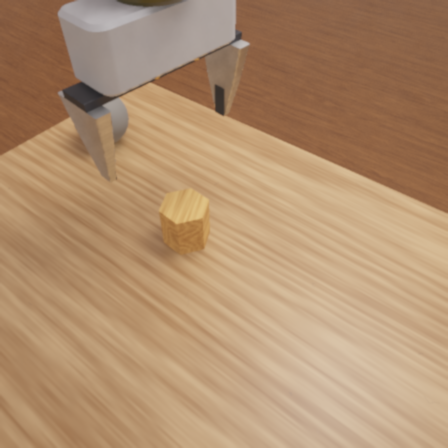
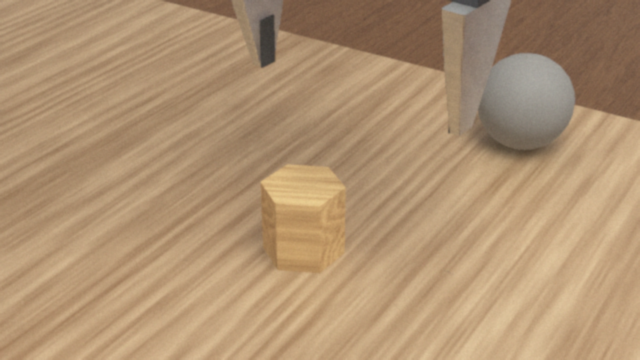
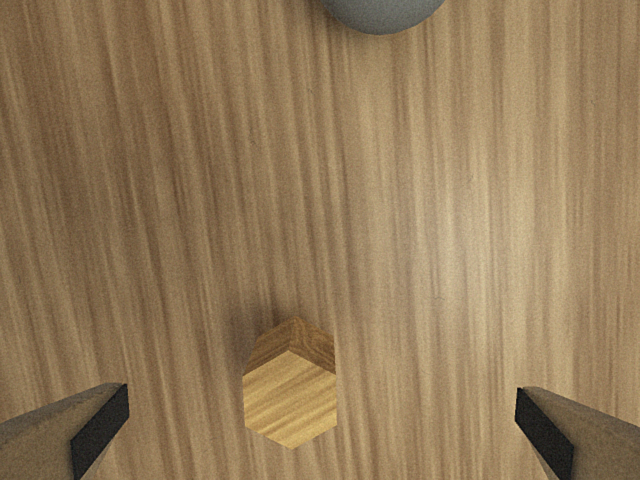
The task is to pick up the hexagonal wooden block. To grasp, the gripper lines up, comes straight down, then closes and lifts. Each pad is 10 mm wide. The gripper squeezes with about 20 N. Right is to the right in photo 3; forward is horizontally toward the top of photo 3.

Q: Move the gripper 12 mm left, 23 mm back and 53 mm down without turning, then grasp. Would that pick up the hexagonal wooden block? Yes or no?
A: Yes

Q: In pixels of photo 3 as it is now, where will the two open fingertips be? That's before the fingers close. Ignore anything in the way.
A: (163, 382) and (424, 384)

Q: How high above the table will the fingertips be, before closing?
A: 28 mm

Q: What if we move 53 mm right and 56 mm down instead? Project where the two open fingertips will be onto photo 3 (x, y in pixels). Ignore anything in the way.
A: (320, 327) and (584, 329)

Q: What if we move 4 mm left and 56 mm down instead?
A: (182, 327) and (445, 329)

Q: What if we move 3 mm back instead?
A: (129, 410) and (514, 414)

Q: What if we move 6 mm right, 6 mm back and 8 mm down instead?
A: (161, 402) and (520, 406)

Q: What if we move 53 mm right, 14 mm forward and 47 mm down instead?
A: (318, 300) and (600, 303)

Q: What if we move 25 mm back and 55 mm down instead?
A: (193, 385) and (451, 387)
